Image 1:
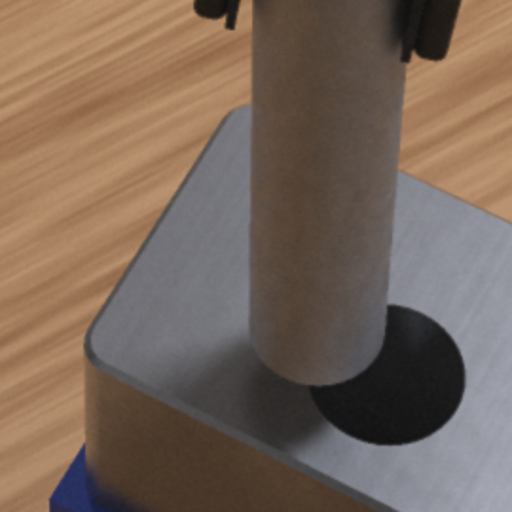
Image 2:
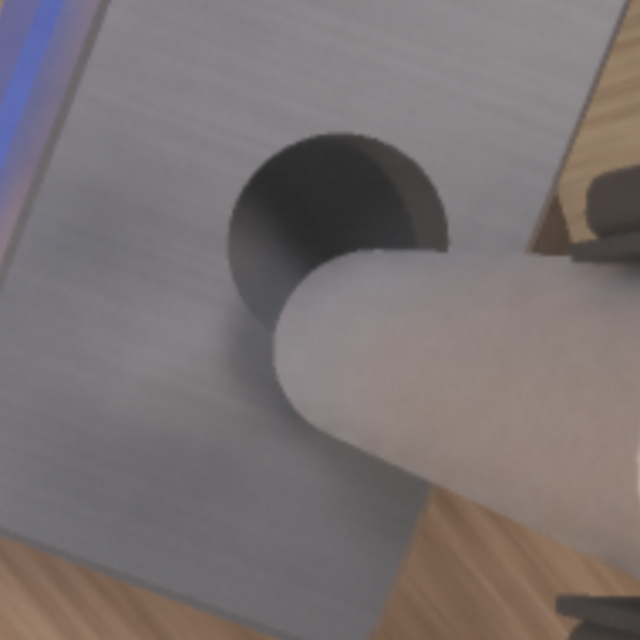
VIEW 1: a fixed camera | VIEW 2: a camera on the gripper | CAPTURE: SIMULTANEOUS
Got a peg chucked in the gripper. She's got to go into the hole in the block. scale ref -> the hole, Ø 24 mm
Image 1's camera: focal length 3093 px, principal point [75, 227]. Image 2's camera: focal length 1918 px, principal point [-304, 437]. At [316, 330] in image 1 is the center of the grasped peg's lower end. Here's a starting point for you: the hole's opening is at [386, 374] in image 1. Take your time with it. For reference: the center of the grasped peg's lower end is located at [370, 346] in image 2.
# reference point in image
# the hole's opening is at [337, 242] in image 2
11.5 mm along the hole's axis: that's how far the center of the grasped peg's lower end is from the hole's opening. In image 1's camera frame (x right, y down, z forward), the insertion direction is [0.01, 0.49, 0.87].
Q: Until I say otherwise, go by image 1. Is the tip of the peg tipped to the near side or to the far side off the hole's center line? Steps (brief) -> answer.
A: If it were straight, the peg would be seen about 28° from end-on
It's seen about 31° from end-on
Its back end leans 31 - 28 = 3° to the far side, so its tip points to the near side
Final answer: near side
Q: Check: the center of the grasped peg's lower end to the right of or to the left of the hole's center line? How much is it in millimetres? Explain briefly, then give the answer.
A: Tip at [316, 330], hole at [386, 374]
Gap along the axis ≈ 11.5 mm
Pushed straight in, it lands at [312, 365]
Its miss has a component of 74.5 px left
Scale that way ≈ 6.66 px/mm
Offset = 74.5 / 6.66 = 11.2 mm
Final answer: left, 11.2 mm
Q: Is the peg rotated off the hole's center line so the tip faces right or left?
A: right
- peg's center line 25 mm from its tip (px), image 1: [320, 238]
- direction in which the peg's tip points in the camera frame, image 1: [0.04, 0.54, 0.84]
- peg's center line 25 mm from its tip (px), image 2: [436, 362]
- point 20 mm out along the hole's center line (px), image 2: [394, 235]
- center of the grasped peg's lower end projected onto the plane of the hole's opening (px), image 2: [339, 345]
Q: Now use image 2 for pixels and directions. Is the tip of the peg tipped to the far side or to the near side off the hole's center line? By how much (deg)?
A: far side, 3°
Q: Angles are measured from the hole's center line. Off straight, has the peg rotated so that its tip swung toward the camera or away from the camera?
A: Away from the camera
